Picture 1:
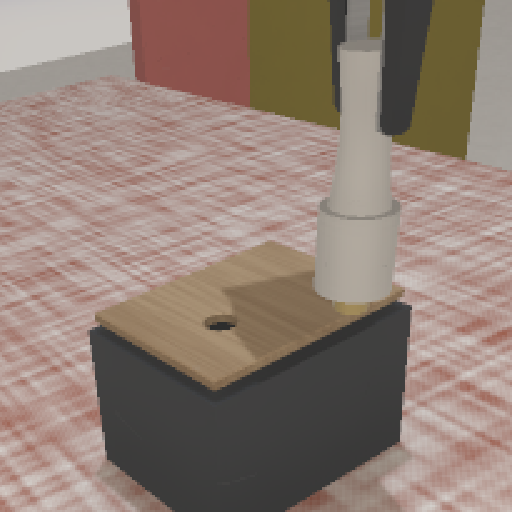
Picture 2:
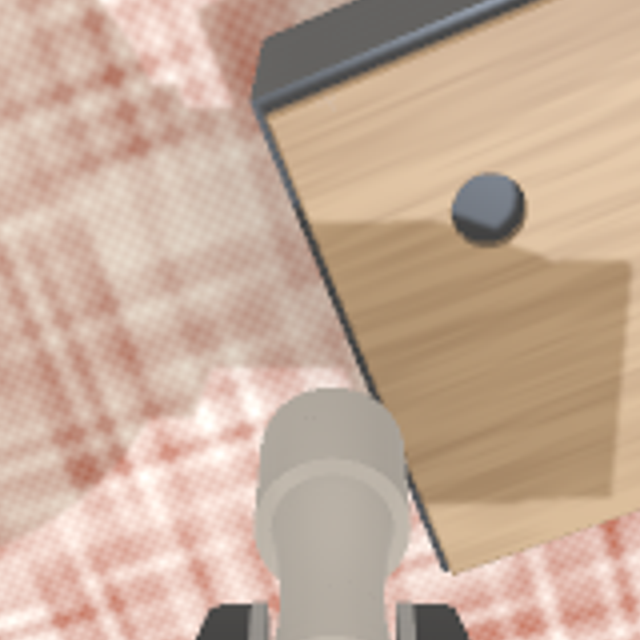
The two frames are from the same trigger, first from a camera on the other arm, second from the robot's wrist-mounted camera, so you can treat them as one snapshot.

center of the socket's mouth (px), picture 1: (220, 321)
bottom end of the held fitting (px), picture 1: (350, 307)
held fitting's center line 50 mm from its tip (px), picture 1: (371, 70)
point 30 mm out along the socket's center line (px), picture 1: (215, 201)
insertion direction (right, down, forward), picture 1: [0.12, 0.84, 0.53]
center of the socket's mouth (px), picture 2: (489, 211)
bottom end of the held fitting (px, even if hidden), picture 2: (332, 435)
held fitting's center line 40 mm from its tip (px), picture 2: (332, 612)
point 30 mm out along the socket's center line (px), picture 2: (516, 293)
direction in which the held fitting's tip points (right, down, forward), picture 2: [0.01, -0.53, 0.85]
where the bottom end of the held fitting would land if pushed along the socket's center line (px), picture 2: (332, 414)
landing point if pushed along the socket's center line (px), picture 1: (349, 333)

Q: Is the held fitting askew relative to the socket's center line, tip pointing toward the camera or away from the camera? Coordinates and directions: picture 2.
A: toward

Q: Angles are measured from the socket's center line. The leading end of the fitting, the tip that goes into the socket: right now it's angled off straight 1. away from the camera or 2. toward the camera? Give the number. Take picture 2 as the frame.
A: 2

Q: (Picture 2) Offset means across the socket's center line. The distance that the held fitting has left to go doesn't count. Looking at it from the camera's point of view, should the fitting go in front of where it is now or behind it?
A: front

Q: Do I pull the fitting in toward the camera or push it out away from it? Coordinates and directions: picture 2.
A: Pull it in toward the camera, 21.3 mm.

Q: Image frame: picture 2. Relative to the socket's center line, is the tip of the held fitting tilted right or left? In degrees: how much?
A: 0°

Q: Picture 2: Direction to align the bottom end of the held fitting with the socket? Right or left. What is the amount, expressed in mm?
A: right, 21.1 mm

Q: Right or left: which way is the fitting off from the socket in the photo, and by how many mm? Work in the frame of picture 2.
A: Left, 21.1 mm
